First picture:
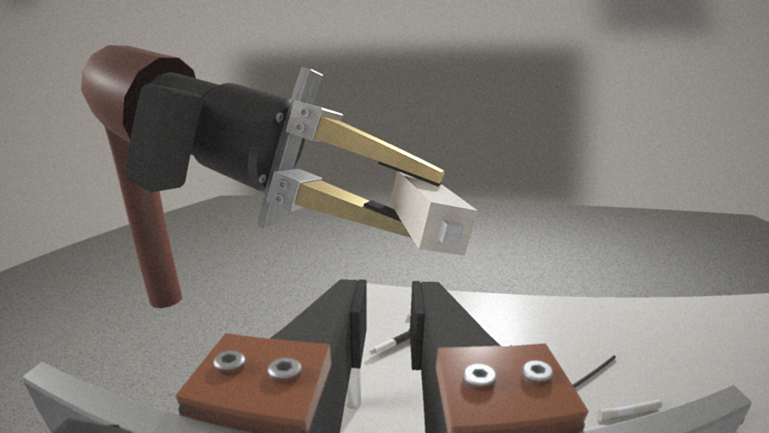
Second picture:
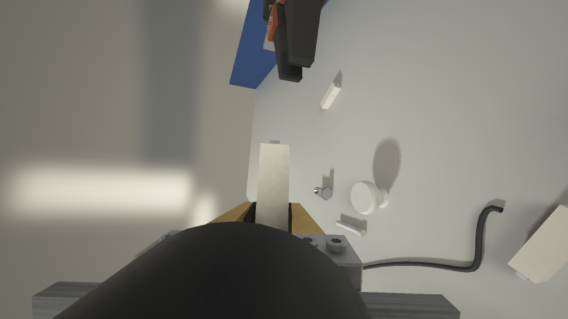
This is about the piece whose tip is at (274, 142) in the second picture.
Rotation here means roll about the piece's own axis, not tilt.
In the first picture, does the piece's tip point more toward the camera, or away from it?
Toward
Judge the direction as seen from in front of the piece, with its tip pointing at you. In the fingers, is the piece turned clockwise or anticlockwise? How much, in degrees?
Anticlockwise, 7 deg
